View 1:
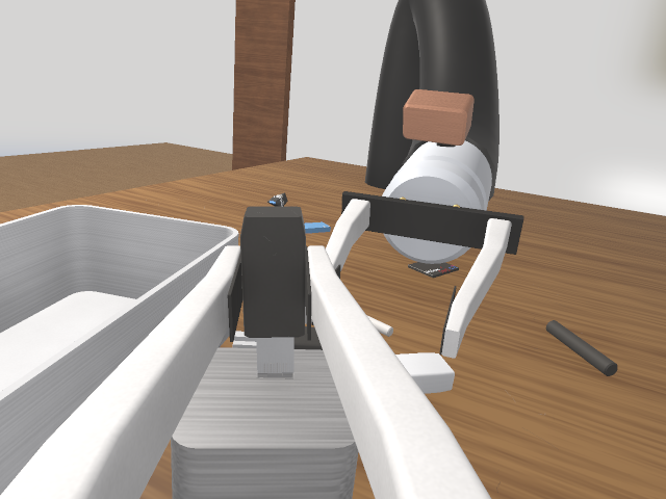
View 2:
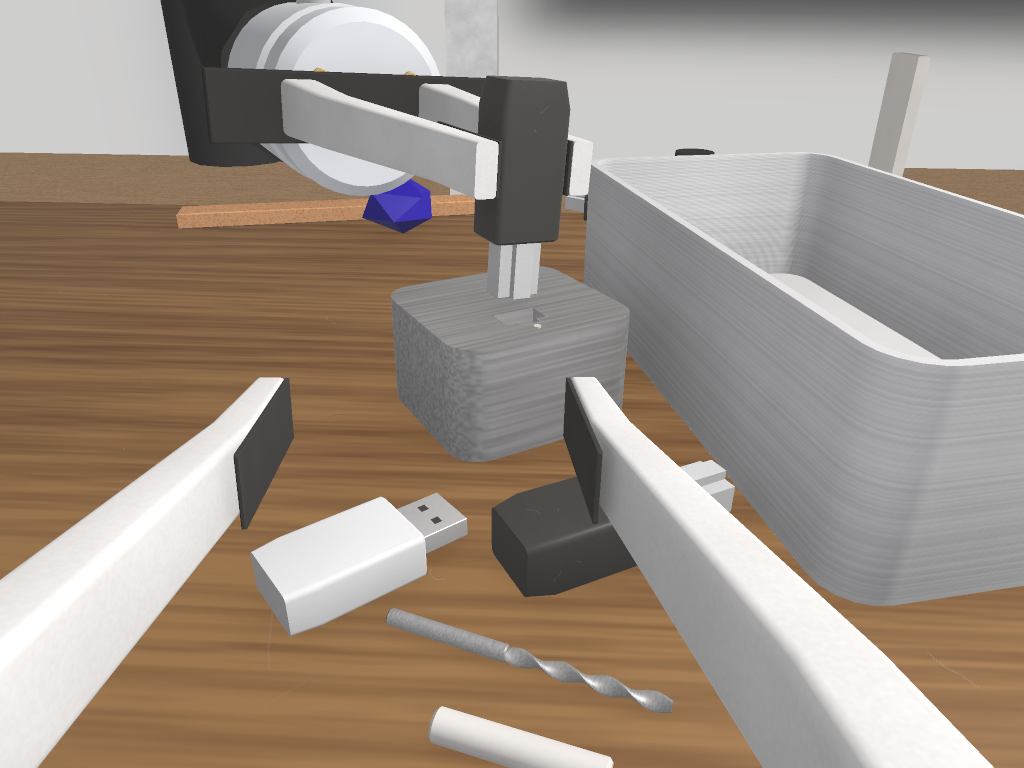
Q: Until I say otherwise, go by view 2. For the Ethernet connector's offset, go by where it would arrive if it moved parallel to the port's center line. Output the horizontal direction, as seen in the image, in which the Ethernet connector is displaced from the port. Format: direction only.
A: left

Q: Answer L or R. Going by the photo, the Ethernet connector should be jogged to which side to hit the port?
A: R

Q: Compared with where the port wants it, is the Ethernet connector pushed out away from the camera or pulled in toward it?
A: Pushed out

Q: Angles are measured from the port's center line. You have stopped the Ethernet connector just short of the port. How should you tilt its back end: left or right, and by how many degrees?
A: Left, 3°

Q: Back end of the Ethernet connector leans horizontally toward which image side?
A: Right

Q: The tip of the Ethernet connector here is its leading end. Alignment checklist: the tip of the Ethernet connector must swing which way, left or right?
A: right

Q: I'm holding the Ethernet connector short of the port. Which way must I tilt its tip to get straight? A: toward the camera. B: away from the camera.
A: B

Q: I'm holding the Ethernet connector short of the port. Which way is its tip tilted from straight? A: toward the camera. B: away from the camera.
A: A

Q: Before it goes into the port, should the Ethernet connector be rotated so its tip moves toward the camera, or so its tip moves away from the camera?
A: It should be rotated so its tip moves away from the camera.
